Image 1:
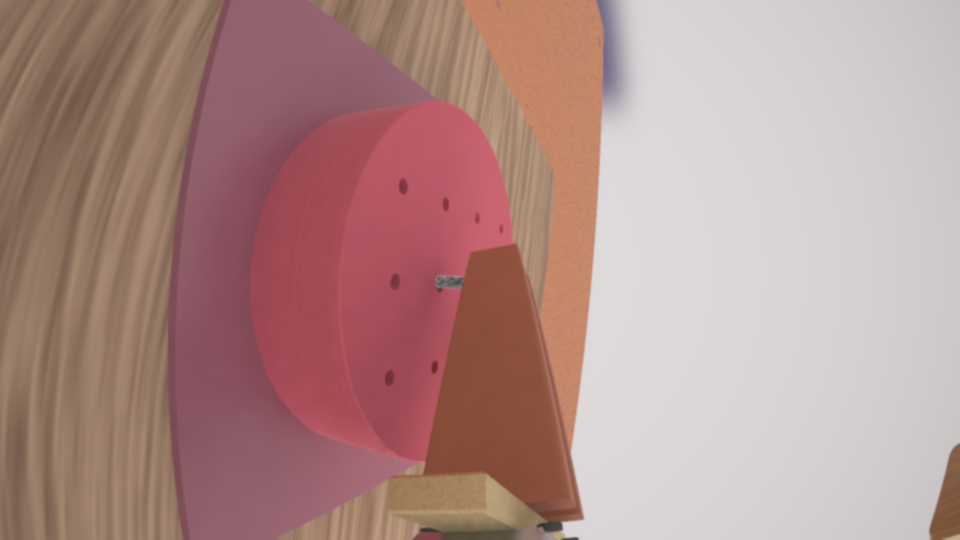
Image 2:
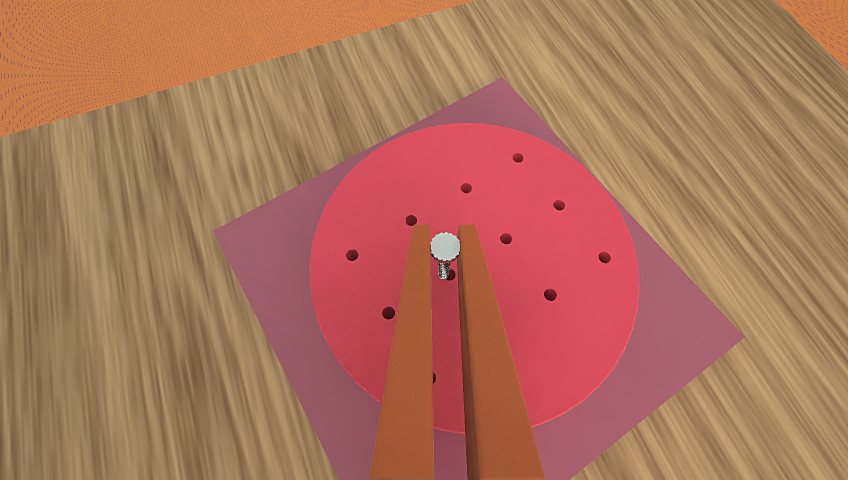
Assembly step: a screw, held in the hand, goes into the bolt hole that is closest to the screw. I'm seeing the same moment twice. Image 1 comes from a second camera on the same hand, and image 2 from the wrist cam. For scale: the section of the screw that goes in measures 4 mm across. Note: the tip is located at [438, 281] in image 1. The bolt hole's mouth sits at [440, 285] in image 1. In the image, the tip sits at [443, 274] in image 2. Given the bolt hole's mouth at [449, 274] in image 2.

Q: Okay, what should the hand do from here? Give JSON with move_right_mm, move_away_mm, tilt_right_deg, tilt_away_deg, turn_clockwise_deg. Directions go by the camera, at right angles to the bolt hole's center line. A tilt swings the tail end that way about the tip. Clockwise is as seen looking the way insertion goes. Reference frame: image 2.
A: {"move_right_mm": 2.2, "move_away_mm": 0.4, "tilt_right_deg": 1, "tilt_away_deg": 0, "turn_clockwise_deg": 0}
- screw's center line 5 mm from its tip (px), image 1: [452, 282]
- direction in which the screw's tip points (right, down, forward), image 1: [-0.92, -0.03, 0.40]
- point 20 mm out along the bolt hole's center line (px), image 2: [452, 255]
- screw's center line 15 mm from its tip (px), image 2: [444, 260]
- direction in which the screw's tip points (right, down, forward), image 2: [0.02, 0.39, 0.92]
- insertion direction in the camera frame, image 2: [0.00, 0.39, 0.92]
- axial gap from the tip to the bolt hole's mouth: 0.2 mm
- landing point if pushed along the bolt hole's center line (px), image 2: [443, 274]
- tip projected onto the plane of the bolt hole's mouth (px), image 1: [437, 281]

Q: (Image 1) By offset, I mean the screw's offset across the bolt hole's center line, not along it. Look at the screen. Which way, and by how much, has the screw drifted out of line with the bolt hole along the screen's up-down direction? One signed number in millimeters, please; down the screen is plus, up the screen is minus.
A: -1.2 mm

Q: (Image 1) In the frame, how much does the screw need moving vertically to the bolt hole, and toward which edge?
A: 1.2 mm, toward the bottom edge

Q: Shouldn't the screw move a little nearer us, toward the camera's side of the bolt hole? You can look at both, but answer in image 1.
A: No
